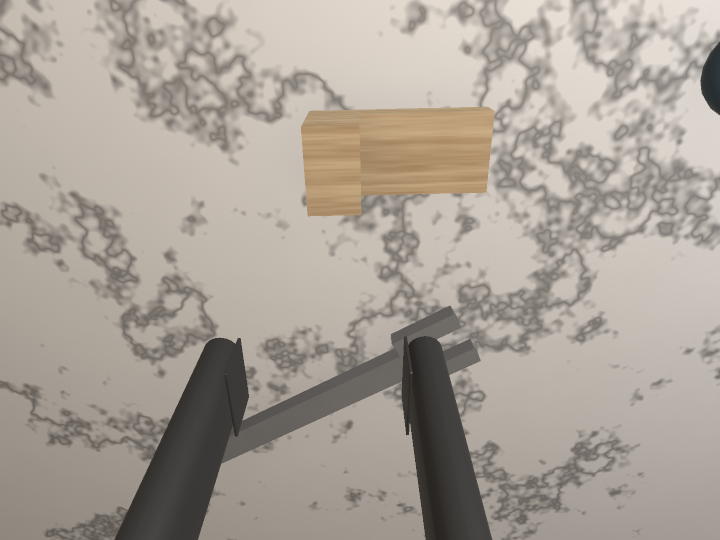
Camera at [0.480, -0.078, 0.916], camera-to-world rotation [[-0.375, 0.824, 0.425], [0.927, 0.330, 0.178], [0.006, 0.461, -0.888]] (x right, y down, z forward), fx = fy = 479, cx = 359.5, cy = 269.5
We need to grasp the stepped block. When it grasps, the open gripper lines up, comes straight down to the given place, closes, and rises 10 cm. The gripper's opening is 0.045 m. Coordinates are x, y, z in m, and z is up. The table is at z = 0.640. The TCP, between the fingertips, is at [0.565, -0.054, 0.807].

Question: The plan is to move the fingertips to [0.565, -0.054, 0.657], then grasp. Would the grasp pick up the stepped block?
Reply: Yes
